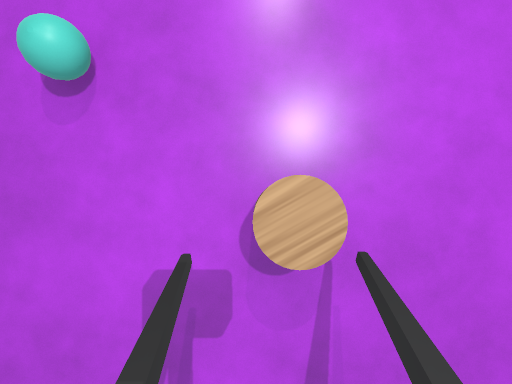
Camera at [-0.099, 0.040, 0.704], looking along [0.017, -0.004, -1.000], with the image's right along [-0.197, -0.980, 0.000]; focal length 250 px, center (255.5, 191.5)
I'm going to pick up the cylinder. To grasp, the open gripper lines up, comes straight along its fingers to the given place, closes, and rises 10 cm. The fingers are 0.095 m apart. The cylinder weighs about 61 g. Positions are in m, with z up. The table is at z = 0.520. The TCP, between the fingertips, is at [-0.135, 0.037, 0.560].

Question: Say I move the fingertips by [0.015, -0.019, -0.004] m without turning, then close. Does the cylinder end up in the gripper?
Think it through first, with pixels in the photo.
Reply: Open fingertips: [220, 225] and [380, 223]
Their height above the table: 0.036 m
Way in: clear.
The fingers overlap it by 0.017 m from their tips.
Width at the pads: 0.051 m
Once gripped, the pads press on it head-on.
Weight: about 61 g
Center of mass: [293, 218]
The pads can hold that.
Answer: Yes

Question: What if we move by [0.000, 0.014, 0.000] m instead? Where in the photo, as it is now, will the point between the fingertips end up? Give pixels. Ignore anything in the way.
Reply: [250, 261]

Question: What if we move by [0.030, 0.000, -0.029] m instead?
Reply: [262, 204]

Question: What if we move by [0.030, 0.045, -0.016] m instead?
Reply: [193, 218]

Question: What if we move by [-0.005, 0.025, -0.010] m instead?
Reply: [233, 269]

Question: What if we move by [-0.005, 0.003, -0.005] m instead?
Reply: [270, 263]
